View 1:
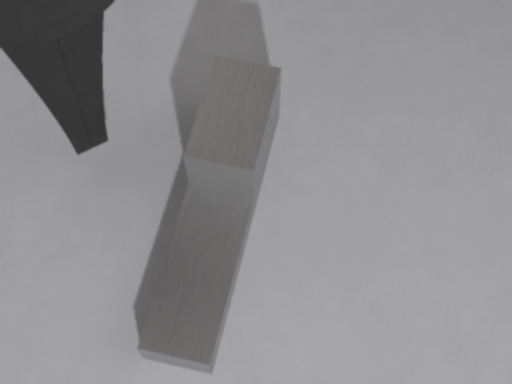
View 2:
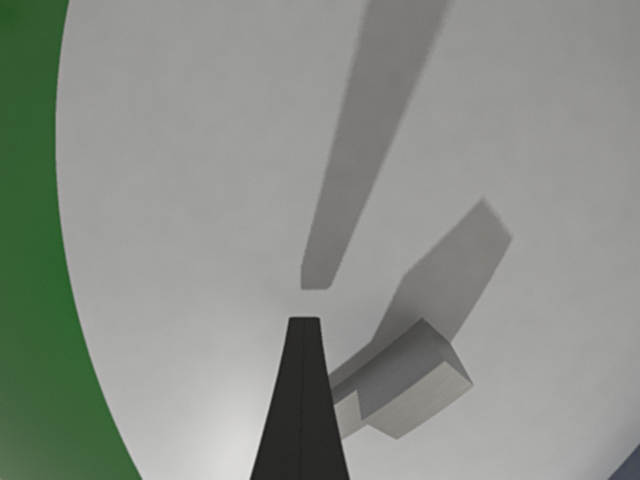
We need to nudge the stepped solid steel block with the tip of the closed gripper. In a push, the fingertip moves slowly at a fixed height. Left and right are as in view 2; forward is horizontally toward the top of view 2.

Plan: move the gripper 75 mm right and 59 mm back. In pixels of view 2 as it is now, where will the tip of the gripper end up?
(434, 398)

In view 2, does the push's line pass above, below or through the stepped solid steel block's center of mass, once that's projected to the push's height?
Above it

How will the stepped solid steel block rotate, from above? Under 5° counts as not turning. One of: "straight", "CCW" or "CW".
CW
